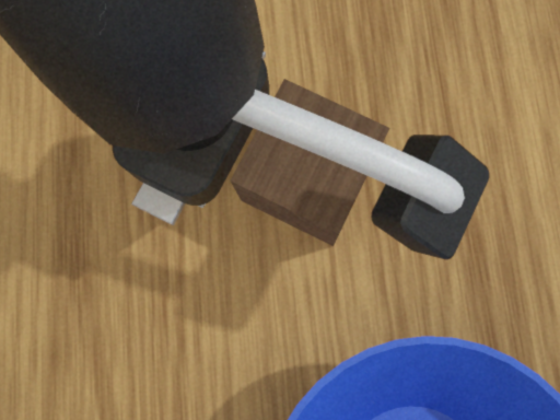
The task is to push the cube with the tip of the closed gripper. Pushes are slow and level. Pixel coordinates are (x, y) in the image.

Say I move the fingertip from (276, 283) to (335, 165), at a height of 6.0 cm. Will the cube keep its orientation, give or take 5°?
No.

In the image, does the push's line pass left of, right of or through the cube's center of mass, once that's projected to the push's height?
Right of it
